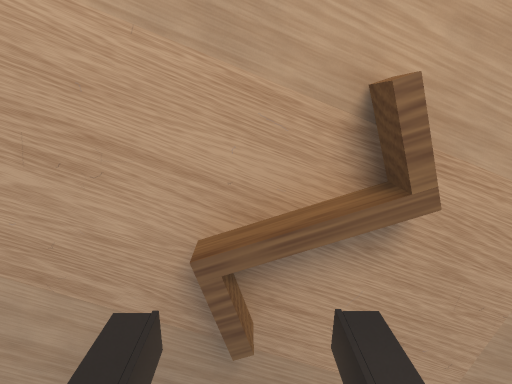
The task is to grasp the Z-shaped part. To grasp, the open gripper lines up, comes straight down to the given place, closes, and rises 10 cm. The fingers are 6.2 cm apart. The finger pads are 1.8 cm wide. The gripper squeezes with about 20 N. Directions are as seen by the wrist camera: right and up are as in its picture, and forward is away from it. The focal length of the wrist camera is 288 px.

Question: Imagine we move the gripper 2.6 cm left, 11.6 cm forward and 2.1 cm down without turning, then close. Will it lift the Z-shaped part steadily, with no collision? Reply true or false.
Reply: true

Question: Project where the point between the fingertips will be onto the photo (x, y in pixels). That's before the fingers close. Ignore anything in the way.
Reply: [217, 283]

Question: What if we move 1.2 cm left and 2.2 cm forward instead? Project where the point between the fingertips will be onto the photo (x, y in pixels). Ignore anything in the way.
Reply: [220, 305]

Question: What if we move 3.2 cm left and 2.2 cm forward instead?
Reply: [175, 305]
